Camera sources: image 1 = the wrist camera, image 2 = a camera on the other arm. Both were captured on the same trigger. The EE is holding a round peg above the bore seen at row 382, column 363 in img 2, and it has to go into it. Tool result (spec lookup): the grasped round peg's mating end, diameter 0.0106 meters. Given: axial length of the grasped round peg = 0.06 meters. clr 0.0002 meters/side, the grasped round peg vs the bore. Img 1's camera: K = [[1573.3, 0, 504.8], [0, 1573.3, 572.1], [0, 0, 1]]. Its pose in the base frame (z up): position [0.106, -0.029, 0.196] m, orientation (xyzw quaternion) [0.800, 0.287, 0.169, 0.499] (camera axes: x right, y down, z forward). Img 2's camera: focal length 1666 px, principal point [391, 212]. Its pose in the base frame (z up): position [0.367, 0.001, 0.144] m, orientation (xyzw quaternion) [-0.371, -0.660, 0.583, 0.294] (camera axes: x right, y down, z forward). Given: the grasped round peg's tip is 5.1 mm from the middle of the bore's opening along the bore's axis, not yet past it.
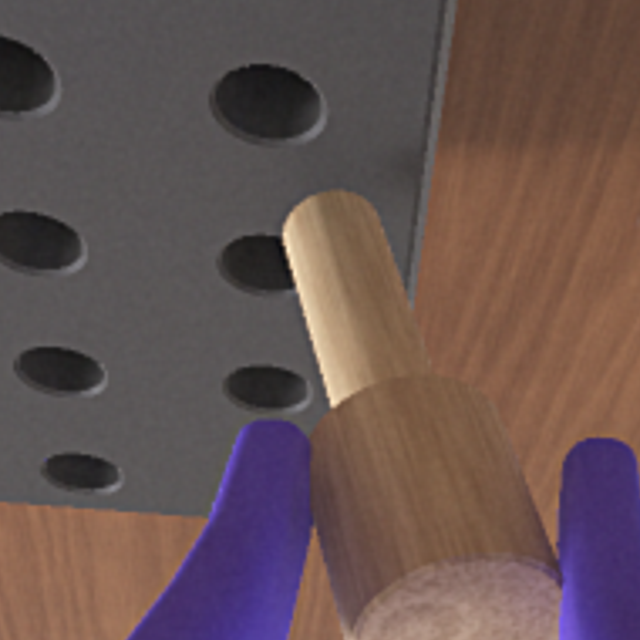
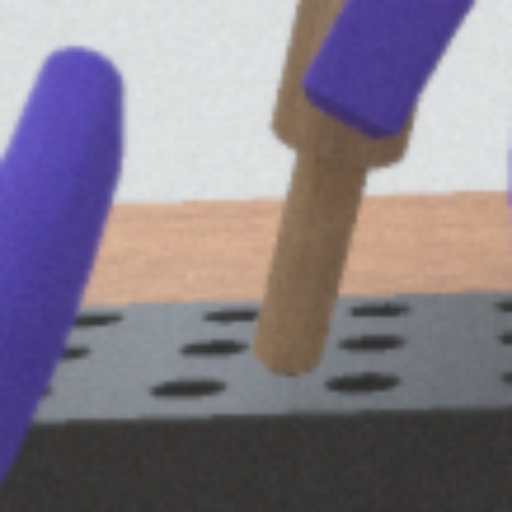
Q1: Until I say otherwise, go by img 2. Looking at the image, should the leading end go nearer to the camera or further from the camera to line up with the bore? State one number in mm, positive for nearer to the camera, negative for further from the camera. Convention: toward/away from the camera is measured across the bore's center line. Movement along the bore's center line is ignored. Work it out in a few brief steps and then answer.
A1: Img 2: leading end at [283, 364], bore at [363, 382]
Img 1: leading end at [328, 222], bore at [268, 107]
Let g be the gap along the axis, d the offset away from img 2's camera, and s the offset to the right in img 2
s ≈ -11.8 mm
In img 2 it looks 3.4 mm out along the axis: 0.97 g + 0.25 d + 0.01 s = 3.4
In img 1 it looks 7.7 mm across the axis (right is positive): -0.99 d - 0.17 s = 7.7
Solving: g = 5.1 mm, d = -5.8 mm
So: -5.8
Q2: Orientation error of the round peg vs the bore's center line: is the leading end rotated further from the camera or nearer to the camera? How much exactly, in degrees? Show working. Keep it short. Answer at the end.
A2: If it were straight, the round peg would be seen about 76° from end-on
It's seen about 61° from end-on
Its rear end leans 76 - 61 = 15° nearer to the camera, so its leading end points further from the camera
So: 15° further
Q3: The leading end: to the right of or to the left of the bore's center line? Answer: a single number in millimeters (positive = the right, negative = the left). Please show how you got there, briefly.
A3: Leading end at [283, 364], bore at [363, 382]
Gap along the axis ≈ 5.1 mm
Pushed straight in, it lands at [285, 396]
Its miss has a component of 78.2 px to the left
Scale that way ≈ 6.61 px/mm
Offset = 78.2 / 6.61 = 11.8 mm
So: -11.8
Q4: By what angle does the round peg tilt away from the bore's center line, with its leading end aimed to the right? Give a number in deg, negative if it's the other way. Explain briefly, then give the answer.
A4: Leading end at [283, 364]
30 mm back along its center line: [327, 184]
If it were straight, that would be at [272, 166]
The difference has a component of 53.8 px to the right
At about 6.94 px/mm, that's 53.8 / 6.94 = 7.8 mm
Its rear end leans asin(7.8 / 30) = 15° that way, so its leading end points to the left
So: -15
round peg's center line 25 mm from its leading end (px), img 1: [376, 370]
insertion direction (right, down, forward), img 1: [0.02, -0.90, 0.45]
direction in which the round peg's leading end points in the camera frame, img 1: [-0.26, -0.73, 0.64]
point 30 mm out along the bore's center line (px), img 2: [353, 191]
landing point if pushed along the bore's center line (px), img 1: [331, 185]
